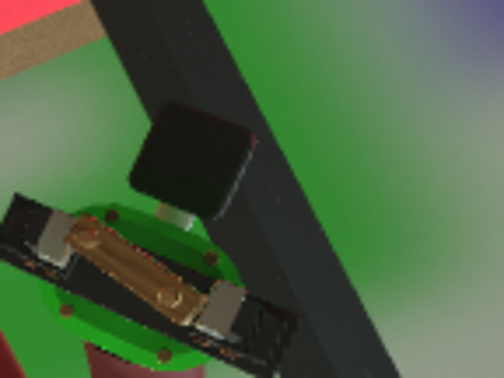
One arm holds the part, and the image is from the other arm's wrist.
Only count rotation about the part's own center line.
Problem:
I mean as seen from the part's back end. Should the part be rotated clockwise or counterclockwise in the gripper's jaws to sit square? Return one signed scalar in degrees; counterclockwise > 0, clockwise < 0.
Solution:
-13
